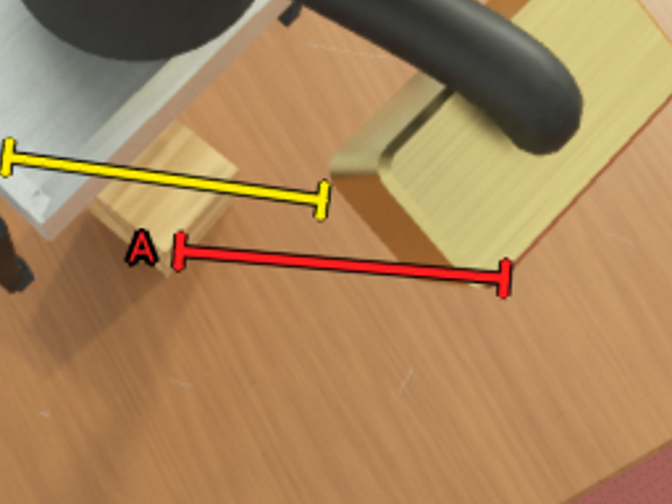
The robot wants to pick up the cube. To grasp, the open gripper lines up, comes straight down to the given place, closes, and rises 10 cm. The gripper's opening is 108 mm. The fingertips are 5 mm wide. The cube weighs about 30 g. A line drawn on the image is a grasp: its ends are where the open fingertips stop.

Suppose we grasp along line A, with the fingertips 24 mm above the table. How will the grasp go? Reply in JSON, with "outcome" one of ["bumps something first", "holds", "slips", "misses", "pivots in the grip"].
{"outcome": "bumps something first"}
